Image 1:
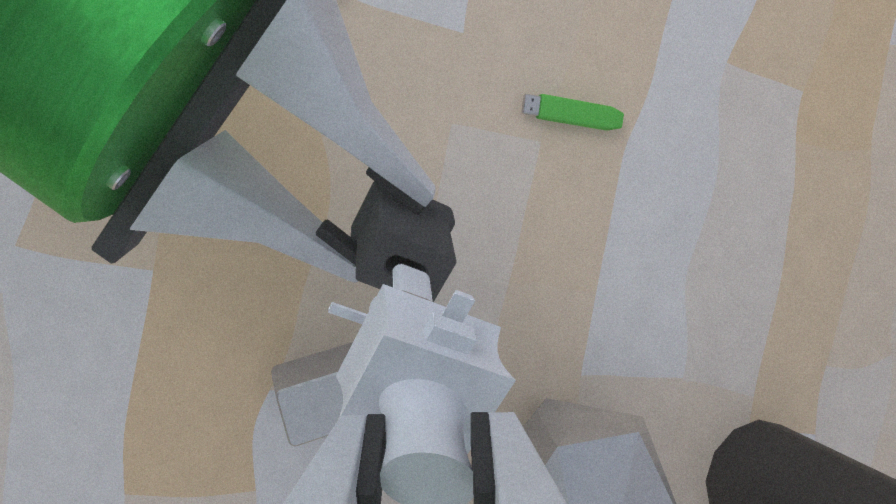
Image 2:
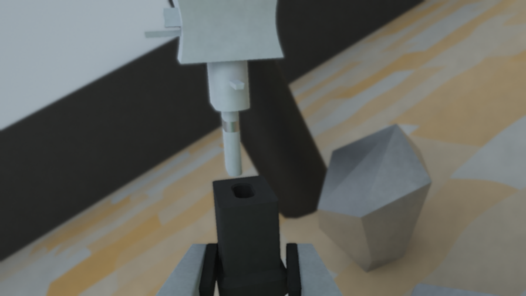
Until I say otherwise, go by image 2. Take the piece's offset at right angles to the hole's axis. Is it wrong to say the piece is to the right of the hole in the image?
Yes
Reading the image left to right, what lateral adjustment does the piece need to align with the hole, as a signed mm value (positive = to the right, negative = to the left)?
+1.8 mm
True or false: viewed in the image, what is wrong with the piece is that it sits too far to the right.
False
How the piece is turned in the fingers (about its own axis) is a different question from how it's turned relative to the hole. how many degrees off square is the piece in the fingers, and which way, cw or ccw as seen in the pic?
27° cw
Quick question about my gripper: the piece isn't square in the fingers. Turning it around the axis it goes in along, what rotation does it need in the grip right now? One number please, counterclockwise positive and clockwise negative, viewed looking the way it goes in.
27°
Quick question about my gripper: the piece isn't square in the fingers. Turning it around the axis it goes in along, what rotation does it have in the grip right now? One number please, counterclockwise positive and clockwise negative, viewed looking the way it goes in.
-27°
